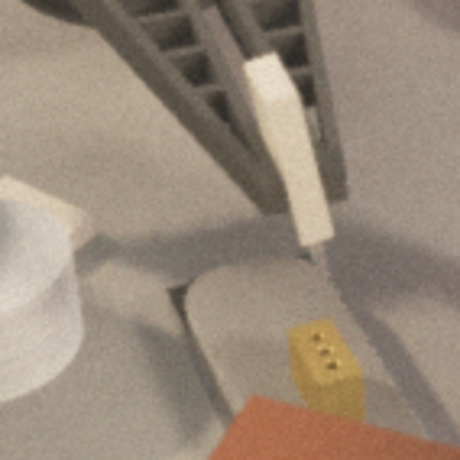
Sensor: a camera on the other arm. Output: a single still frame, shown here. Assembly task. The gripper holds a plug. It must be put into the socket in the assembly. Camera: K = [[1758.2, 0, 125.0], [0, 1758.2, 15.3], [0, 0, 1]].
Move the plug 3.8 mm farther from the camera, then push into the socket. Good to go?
No. Swing the plug's tail end 8.2 deg right and 2.2 deg farther from the camera, pivoting on its bottom. Twist it 3.7 deg counterclockwise, as seen from its tail end. Then make that move, and push it straight in.
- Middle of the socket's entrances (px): (324, 350)
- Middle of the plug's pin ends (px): (318, 263)
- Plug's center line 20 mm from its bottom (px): (288, 148)
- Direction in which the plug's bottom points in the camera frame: [0.26, 0.84, 0.48]
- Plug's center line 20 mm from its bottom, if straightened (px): (309, 143)
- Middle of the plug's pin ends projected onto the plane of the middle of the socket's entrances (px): (326, 367)
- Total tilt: 8.5 deg
